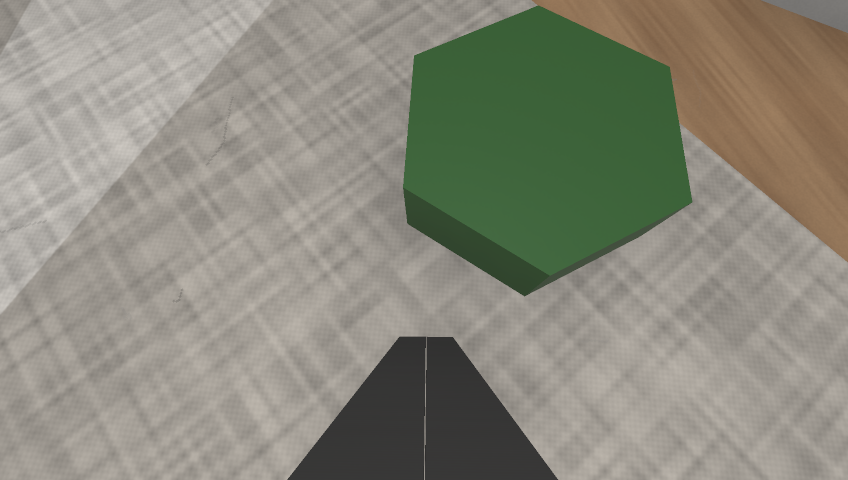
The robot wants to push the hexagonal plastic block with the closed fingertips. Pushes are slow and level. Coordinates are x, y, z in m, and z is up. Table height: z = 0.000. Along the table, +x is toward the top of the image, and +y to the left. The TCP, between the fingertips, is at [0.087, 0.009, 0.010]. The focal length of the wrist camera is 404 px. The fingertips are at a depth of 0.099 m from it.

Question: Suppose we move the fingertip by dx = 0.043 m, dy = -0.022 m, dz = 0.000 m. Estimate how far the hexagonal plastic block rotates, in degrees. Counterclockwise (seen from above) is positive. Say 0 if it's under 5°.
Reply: 0

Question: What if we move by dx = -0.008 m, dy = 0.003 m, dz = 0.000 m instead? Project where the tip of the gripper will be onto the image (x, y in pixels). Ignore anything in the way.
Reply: [414, 391]

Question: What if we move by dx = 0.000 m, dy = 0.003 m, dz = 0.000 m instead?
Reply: [413, 356]

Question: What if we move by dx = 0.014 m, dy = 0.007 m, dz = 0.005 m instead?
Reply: [396, 296]

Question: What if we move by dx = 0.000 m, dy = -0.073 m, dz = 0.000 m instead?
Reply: [723, 356]
